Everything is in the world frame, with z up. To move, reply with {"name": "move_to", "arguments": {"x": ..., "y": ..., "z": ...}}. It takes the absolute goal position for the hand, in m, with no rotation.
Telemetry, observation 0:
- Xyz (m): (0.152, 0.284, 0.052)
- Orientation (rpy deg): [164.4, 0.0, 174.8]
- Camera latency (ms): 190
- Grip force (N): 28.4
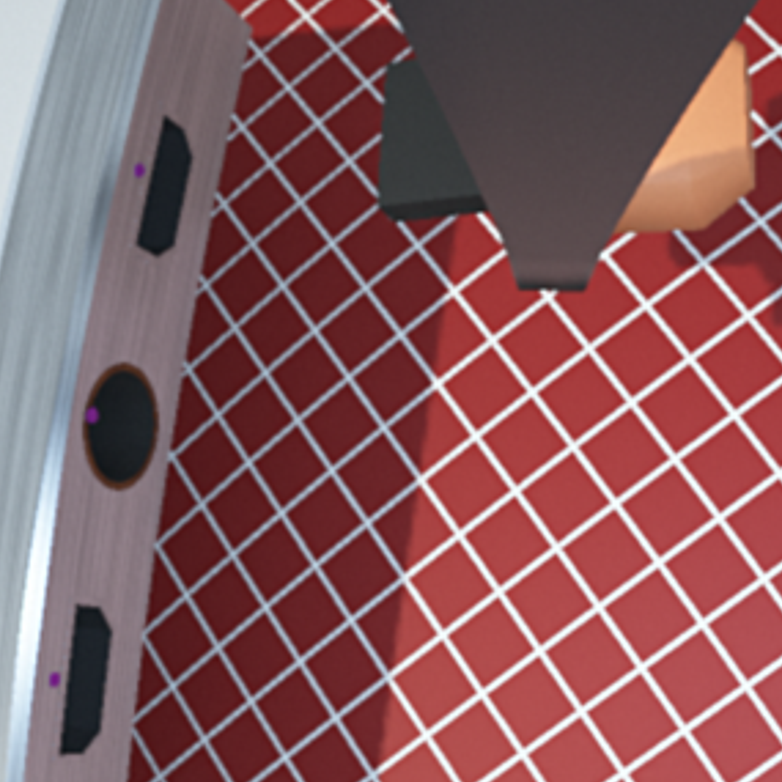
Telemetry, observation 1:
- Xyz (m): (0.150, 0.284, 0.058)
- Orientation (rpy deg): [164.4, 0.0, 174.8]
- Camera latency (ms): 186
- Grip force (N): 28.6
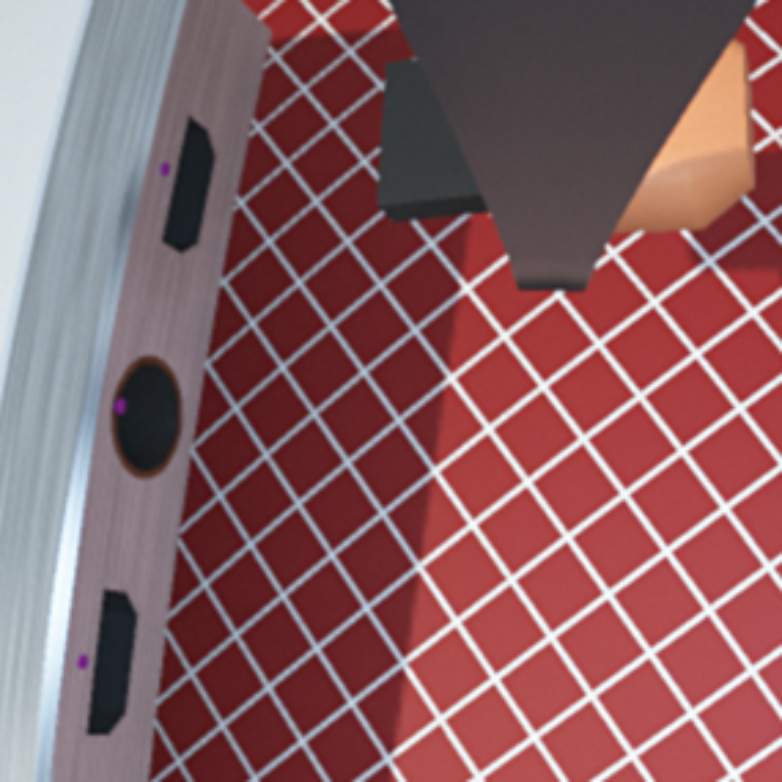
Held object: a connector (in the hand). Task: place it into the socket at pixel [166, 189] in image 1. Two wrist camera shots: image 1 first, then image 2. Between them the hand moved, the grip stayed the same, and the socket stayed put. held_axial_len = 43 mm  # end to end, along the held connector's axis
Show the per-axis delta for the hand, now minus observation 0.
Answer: (-0.002, 0.000, 0.006)
